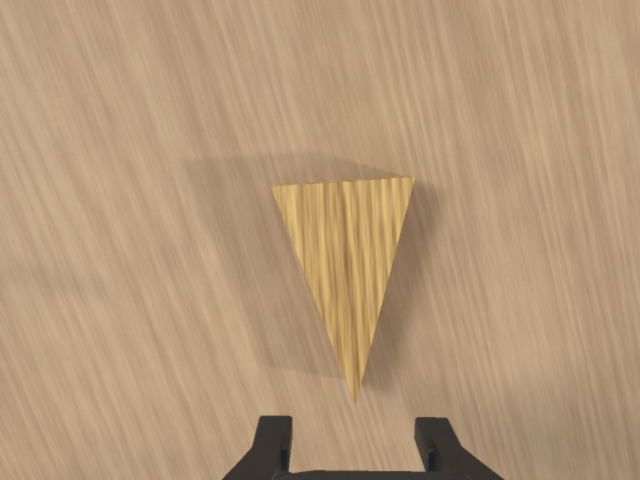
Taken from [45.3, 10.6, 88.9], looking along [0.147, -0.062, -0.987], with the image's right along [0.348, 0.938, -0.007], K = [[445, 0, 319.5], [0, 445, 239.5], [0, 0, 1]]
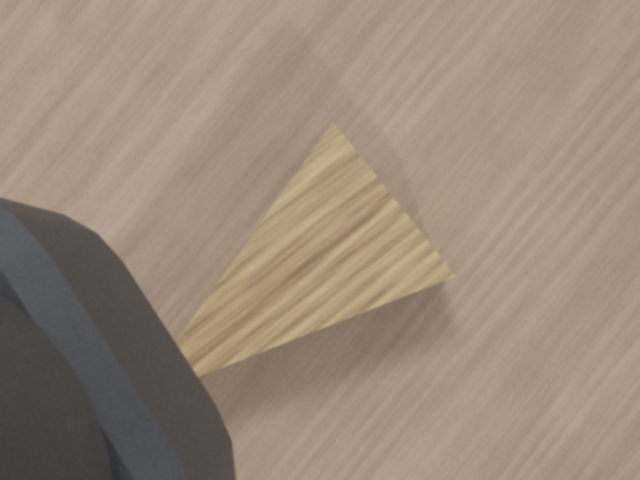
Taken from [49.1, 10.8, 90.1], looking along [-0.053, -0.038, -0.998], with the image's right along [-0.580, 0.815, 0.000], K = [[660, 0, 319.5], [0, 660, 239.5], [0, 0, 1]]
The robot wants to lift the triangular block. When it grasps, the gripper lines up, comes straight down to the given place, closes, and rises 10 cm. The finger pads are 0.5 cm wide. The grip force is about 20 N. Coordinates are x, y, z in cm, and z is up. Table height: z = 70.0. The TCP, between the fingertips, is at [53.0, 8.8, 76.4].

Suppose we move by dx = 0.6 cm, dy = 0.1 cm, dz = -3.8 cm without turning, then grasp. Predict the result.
A finger catches its edge, and pushes it aside.

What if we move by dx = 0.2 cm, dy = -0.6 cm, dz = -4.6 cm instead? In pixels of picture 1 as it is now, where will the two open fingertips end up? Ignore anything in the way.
[287, 372] and [378, 373]

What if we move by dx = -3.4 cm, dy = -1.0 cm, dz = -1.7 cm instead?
[231, 319] and [342, 320]

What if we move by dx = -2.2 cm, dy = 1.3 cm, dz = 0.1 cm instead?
[309, 350] and [434, 351]

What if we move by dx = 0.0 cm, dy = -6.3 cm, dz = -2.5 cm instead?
[138, 441] and [238, 442]

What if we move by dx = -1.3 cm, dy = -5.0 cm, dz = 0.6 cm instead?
[116, 453] and [242, 455]

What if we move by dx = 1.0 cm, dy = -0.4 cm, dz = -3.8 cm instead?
[297, 396] and [391, 397]

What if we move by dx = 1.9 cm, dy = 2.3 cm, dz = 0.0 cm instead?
[382, 455] and [503, 457]
